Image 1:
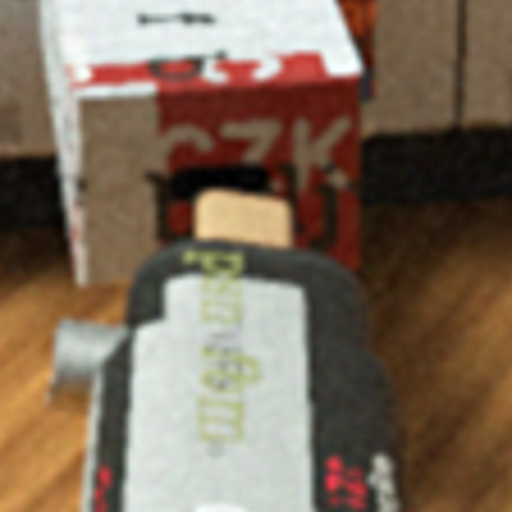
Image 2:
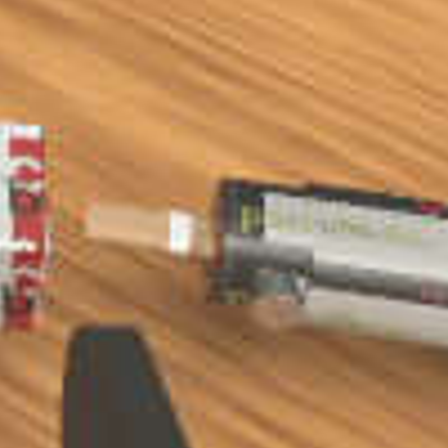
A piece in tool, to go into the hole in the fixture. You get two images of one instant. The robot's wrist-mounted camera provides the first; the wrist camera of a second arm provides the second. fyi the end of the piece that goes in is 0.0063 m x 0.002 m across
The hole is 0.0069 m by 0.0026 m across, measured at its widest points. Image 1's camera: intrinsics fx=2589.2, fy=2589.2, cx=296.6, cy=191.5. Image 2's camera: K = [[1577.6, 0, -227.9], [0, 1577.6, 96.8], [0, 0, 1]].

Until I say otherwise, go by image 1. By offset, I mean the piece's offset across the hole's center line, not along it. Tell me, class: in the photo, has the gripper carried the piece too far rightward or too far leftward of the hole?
It has carried it too far rightward.
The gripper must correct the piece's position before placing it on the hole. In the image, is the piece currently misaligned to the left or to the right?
To the right
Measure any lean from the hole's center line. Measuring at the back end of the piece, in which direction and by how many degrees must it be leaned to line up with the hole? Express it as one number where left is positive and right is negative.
-7°
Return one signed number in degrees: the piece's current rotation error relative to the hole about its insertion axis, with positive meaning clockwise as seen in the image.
10
